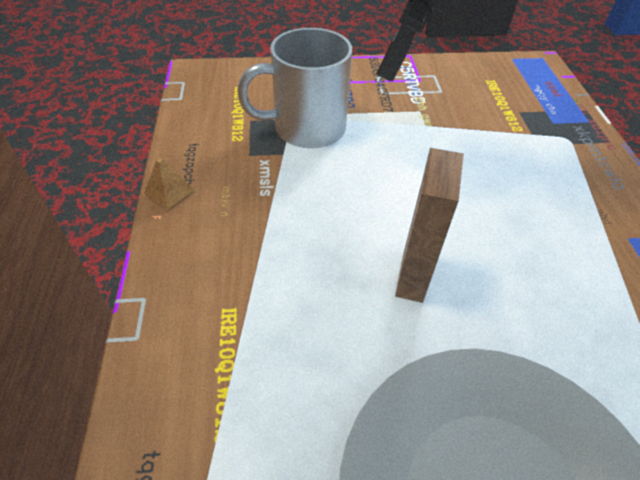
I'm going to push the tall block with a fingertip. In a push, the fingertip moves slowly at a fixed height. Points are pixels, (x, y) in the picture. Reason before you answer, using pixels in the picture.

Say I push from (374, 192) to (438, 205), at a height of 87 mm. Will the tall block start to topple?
Center of mass: (426, 231)
The push is 87 mm up, and the edge of the base is 12 mm past the center of mass.
Tipping takes table friction over about 0.1, and most tables have more.
Answer: Yes
